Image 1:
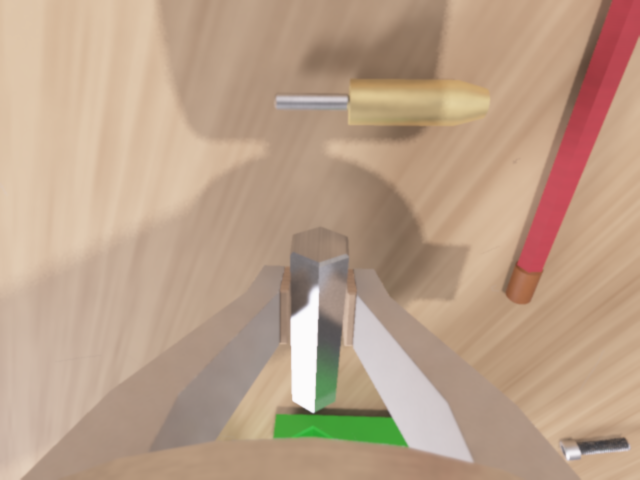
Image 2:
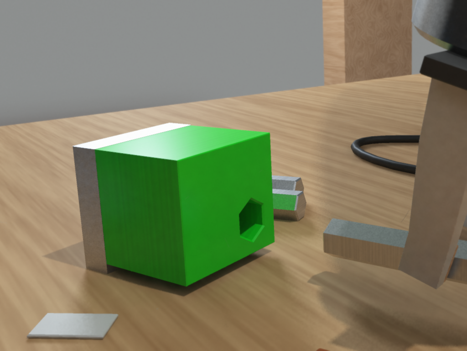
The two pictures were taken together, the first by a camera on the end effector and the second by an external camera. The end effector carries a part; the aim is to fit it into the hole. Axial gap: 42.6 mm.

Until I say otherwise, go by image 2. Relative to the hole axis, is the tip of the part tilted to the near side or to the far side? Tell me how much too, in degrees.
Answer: 0.0°

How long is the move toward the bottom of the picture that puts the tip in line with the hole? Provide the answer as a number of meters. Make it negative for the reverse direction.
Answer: -0.0009

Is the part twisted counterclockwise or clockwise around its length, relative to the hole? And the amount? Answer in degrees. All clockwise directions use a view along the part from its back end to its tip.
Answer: 0.0°
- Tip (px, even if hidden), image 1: (314, 391)
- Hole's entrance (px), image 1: (312, 450)
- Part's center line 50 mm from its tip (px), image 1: (318, 290)
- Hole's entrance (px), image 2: (252, 220)
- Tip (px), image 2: (331, 237)
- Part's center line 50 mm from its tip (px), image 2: (444, 258)
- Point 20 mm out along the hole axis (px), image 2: (287, 226)
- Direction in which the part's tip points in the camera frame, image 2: [-0.78, -0.11, 0.62]
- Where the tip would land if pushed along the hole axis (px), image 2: (252, 222)
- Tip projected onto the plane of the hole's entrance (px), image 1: (312, 448)
